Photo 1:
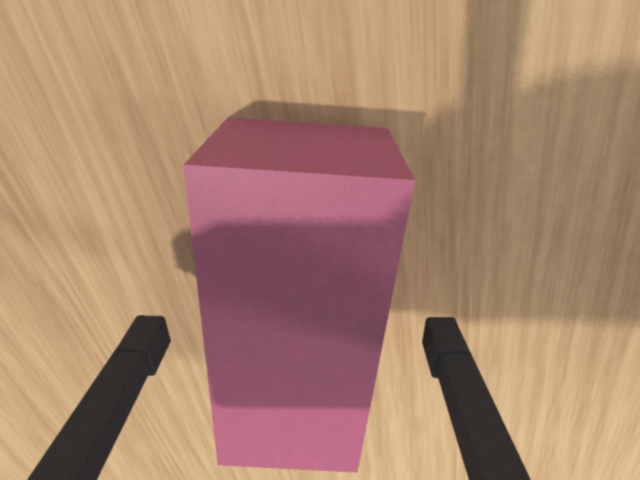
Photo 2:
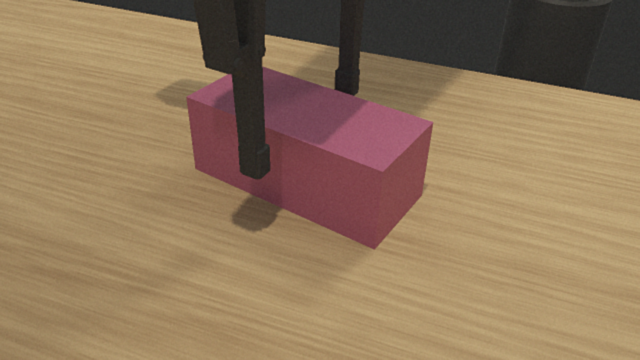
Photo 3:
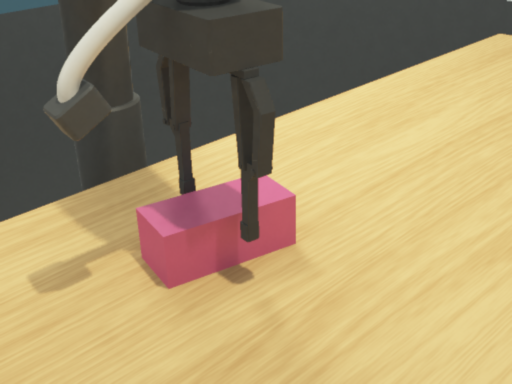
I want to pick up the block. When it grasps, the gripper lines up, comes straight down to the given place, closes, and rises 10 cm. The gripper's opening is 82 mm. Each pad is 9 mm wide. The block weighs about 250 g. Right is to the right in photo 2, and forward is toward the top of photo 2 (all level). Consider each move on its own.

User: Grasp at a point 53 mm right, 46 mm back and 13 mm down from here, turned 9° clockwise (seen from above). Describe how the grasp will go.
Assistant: The fingers miss it, and close on air.

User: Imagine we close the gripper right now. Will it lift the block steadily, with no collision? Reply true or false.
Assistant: true

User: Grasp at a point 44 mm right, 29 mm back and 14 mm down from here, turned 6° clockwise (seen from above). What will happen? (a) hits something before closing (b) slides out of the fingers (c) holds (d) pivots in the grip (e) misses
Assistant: c

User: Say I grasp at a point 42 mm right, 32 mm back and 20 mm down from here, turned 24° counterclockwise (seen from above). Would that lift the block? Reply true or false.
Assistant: false

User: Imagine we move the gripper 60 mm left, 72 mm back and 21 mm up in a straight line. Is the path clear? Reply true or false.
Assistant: false

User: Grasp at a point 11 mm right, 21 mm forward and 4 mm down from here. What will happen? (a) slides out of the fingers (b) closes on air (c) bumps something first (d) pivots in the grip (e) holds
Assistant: c

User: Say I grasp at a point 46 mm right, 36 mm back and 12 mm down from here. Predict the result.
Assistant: It's held firmly, and lifts cleanly.

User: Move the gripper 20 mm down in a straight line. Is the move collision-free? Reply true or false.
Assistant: true

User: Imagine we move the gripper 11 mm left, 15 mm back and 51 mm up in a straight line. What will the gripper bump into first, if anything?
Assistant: Nothing

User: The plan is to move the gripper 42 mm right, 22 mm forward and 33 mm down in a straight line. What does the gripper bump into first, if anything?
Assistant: The block

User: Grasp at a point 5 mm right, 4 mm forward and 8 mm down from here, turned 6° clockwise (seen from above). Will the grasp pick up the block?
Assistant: Yes.

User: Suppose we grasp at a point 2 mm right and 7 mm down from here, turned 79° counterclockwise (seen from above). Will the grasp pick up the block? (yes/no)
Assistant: no
